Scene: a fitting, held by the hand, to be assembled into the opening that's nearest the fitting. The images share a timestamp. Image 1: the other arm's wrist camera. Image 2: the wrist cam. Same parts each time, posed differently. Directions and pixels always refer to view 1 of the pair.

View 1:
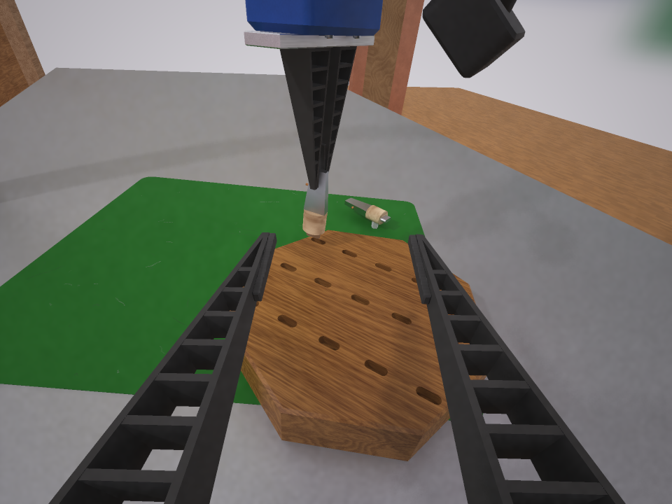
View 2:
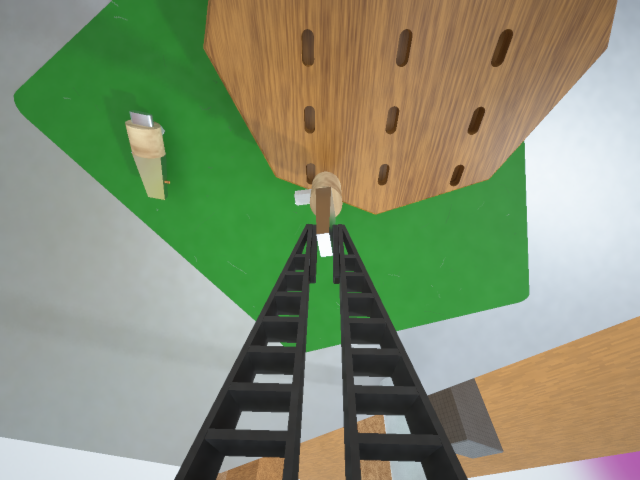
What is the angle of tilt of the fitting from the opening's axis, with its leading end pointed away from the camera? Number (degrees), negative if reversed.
1
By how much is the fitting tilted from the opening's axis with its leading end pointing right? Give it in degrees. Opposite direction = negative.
-2
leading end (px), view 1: [313, 235]

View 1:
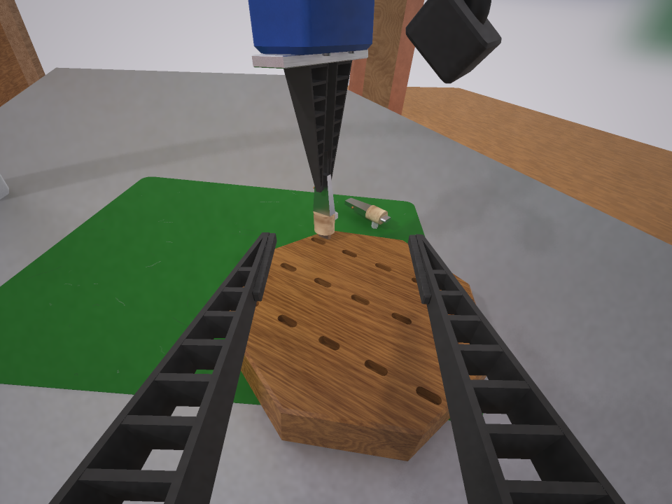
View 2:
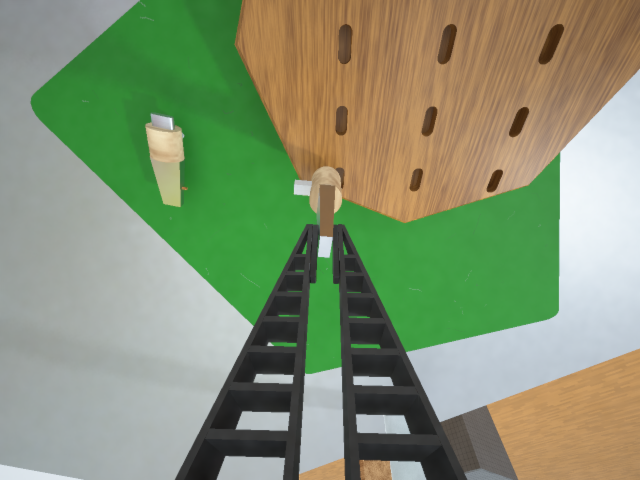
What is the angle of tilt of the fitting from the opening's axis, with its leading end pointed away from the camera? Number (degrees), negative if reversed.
-2
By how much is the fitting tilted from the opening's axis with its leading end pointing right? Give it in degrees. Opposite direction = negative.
5
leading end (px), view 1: [324, 236]
